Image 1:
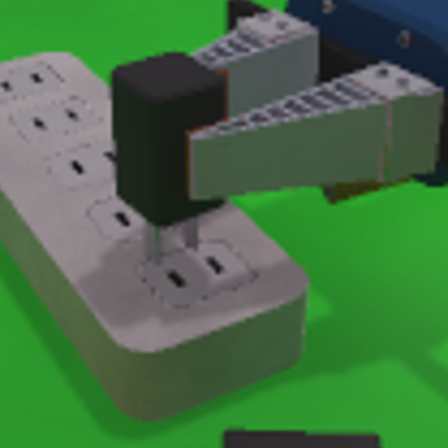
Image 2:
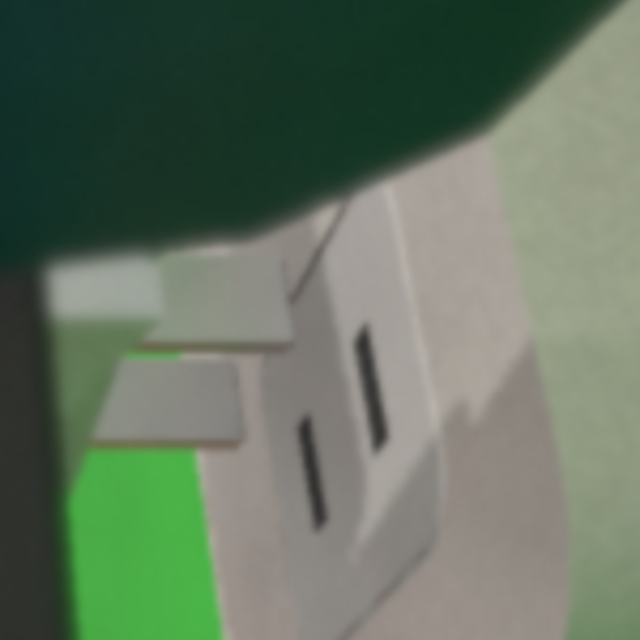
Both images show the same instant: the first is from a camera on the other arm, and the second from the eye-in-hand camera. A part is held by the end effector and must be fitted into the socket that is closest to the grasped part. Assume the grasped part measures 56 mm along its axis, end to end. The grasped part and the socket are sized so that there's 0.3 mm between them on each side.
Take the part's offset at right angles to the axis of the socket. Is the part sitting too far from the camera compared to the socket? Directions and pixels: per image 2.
Yes
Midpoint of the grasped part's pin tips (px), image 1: (172, 254)
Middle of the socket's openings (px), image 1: (195, 271)
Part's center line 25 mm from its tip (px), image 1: (170, 177)
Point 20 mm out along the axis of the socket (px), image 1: (196, 213)
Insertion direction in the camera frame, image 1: [-0.02, 0.82, 0.56]
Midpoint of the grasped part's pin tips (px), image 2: (263, 356)
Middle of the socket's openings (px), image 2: (340, 433)
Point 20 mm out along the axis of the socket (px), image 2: (20, 449)
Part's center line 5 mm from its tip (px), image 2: (187, 356)
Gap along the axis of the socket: 3 mm
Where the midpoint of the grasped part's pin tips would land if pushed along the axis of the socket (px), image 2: (305, 354)
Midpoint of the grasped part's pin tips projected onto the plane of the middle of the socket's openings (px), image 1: (172, 262)
